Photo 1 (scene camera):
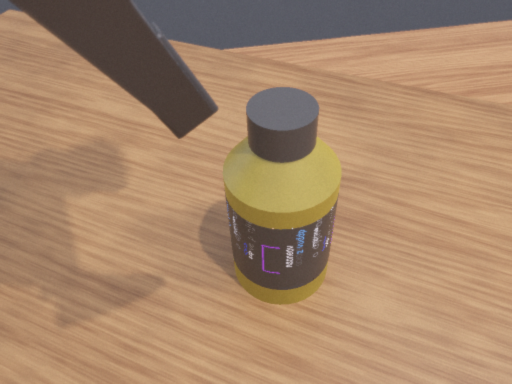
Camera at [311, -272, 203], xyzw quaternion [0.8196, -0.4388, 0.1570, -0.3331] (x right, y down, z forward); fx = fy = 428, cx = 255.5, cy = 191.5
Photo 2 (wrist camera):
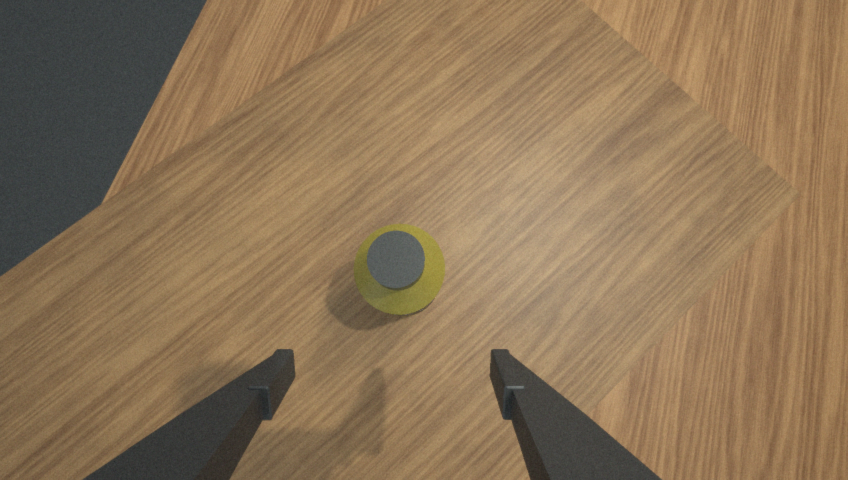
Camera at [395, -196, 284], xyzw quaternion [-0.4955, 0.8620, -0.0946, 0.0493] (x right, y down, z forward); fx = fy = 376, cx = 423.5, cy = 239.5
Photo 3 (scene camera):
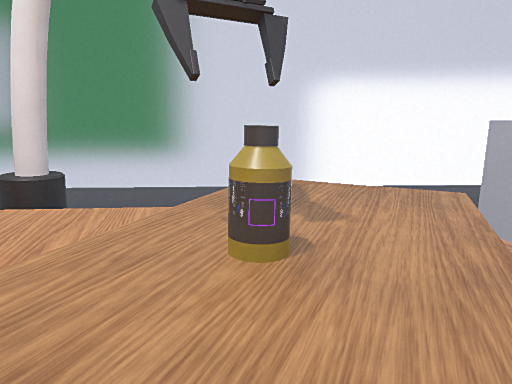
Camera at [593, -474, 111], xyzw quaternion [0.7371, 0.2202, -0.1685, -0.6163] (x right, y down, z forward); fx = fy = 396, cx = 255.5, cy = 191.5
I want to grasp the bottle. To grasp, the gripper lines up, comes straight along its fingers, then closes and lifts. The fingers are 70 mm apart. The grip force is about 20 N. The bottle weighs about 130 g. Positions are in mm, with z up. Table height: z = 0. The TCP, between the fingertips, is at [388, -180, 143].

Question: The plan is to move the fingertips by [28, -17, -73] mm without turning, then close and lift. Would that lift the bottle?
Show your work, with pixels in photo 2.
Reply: Open fingertips: [341, 288] and [464, 288]
Their height above the table: 70 mm
Way in: clear.
The fingers overlap it by 17 mm from their tips.
Width at the pads: 48 mm
Once gripped, the pads press on it about 15° from head-on.
Weight: about 130 g
Center of mass: [401, 274]
The pads can hold that.
Answer: Yes

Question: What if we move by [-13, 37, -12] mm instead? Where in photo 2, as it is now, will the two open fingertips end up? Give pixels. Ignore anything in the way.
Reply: [230, 444] and [418, 443]

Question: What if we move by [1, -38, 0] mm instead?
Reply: [387, 306] and [575, 306]
